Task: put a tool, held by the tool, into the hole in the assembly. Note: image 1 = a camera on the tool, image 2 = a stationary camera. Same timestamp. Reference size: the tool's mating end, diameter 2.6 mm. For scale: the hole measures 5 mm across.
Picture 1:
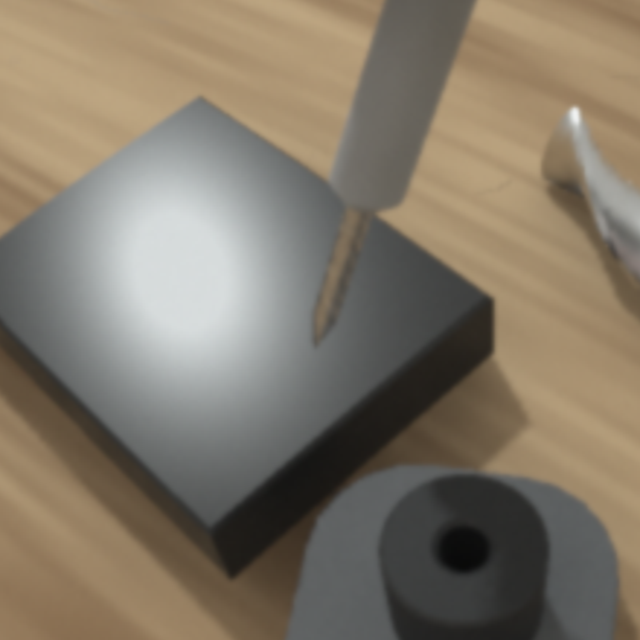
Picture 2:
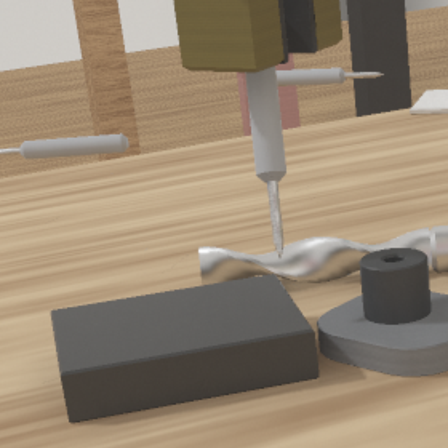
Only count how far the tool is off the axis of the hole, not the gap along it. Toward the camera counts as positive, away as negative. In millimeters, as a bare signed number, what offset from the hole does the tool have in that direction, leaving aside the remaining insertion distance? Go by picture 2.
0.6

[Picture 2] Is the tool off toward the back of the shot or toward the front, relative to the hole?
Toward the front

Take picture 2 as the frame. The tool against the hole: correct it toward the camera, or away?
away

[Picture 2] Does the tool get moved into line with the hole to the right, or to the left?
right

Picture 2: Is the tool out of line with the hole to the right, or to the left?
left

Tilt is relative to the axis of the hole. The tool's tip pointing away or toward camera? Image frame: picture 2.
toward

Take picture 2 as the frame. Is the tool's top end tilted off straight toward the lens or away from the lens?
Away from the lens, 25 degrees.
